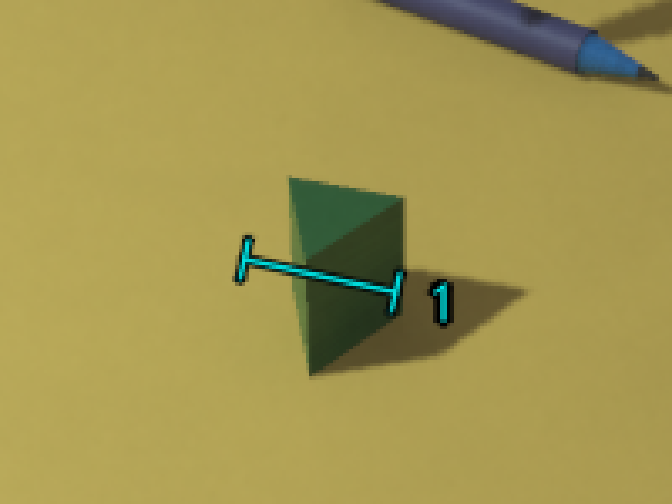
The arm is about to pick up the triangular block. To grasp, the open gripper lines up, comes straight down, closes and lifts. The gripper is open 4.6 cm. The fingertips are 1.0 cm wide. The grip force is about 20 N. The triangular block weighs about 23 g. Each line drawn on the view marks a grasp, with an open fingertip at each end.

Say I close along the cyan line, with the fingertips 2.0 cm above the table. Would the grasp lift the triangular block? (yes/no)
yes
